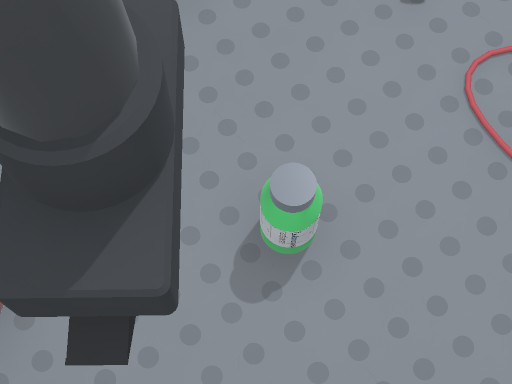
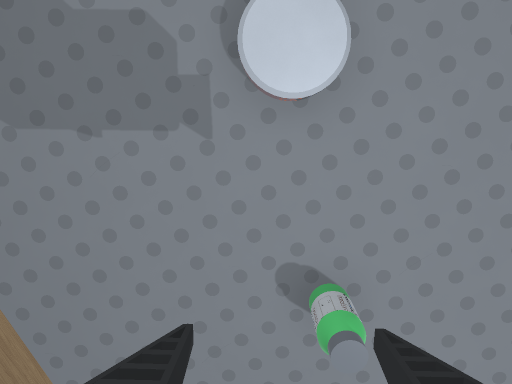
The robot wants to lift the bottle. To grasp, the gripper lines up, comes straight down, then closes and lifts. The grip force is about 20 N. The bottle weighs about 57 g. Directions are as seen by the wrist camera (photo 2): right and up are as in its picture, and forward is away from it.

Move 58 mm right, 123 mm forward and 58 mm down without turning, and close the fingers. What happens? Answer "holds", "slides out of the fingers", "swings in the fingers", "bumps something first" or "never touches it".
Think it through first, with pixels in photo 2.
Open fingertips: (295, 341) and (392, 343)
Their height above the table: 62 mm
Way in: clear.
The fingers overlap it by 17 mm from their tips.
Width at the pads: 30 mm
Once gripped, the pads press on it about 30° from head-on.
Weight: about 57 g
Center of mass: (336, 323), 1 mm horizontally from the middle of where it's gripped
The pads can hold that.
Answer: holds

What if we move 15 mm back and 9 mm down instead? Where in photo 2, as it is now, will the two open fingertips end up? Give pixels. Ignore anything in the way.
(185, 374) and (388, 380)

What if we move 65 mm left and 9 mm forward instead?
(51, 325) and (220, 329)
